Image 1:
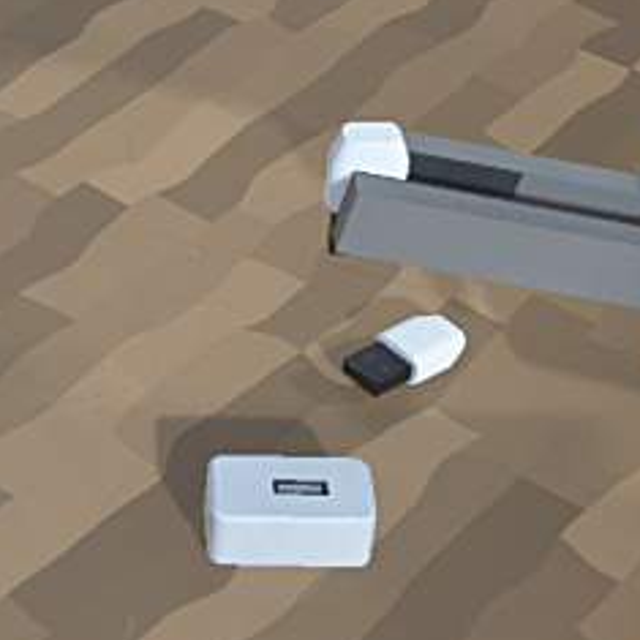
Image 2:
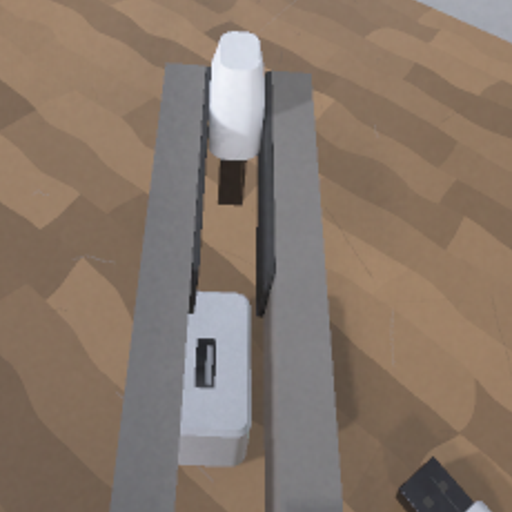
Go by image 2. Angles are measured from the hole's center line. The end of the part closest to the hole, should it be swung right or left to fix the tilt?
It should be swung left.

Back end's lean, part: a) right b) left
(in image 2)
b

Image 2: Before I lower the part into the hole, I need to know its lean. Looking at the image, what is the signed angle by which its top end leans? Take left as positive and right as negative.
2.0°

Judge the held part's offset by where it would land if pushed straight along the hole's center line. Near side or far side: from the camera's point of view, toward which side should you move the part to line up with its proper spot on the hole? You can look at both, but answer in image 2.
Far side

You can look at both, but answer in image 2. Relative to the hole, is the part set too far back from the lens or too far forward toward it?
Too far forward toward the lens, 5 mm.
